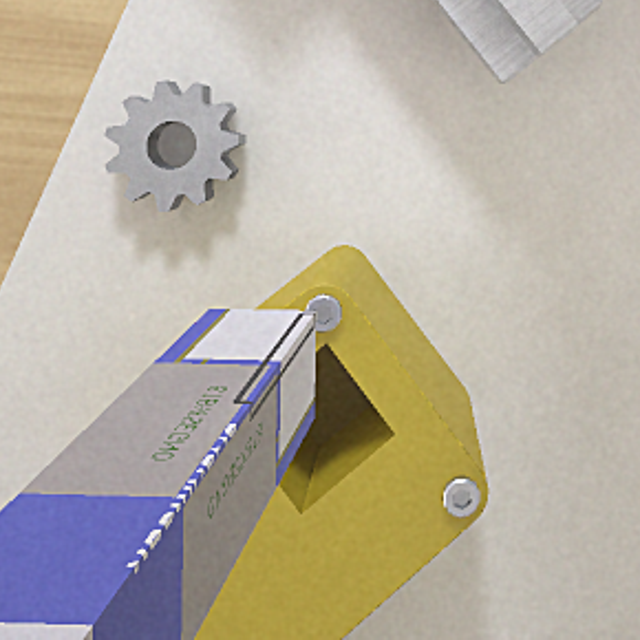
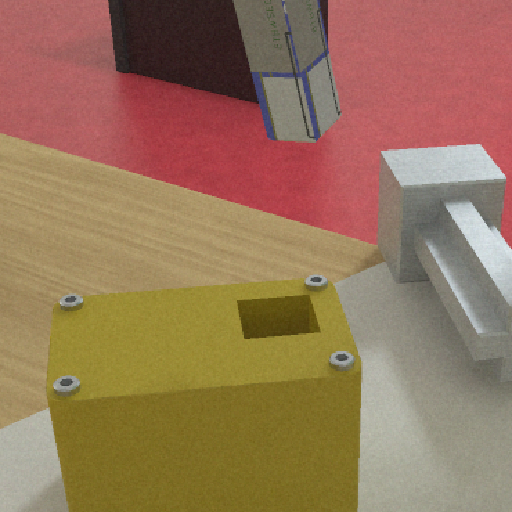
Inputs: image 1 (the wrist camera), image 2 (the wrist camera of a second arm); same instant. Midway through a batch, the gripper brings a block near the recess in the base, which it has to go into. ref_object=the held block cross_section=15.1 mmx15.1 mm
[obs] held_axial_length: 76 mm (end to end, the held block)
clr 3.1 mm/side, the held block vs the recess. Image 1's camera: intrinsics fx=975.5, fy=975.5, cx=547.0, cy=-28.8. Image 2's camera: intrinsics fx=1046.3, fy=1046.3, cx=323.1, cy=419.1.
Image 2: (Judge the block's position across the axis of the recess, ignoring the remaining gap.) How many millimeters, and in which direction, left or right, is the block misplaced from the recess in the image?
8.7 mm, right

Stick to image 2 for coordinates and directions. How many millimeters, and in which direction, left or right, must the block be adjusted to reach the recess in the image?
8.7 mm, left

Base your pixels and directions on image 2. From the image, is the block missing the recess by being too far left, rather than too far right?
No

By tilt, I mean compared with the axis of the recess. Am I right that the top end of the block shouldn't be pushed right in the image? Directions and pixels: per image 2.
No

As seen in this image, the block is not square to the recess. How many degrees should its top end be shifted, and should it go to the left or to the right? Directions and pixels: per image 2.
12 degrees, to the right

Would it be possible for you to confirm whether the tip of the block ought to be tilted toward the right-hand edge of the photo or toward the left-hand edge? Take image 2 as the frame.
It ought to be tilted toward the left-hand edge.

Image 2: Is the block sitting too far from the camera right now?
Yes

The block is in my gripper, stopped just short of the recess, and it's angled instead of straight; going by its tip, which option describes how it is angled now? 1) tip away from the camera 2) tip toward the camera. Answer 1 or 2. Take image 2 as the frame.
1
